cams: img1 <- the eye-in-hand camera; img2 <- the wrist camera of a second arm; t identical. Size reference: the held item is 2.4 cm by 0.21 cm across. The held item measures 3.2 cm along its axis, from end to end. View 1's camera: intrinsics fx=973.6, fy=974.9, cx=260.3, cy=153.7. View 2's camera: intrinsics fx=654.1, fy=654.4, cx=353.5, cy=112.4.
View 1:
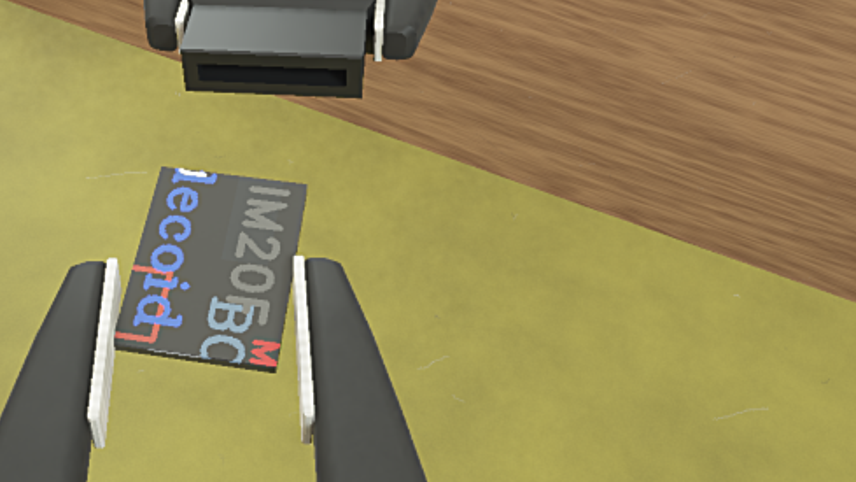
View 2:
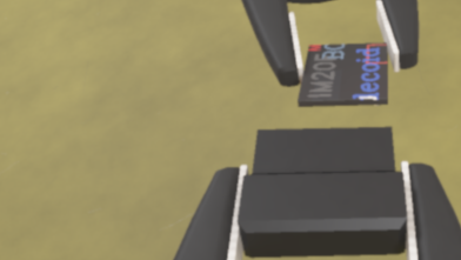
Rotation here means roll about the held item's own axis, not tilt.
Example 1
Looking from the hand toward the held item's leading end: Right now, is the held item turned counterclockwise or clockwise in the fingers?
Counterclockwise
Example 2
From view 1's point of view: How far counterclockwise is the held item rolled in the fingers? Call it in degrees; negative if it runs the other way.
2
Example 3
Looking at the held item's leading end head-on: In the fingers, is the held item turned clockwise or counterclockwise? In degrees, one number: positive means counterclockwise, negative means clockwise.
-2
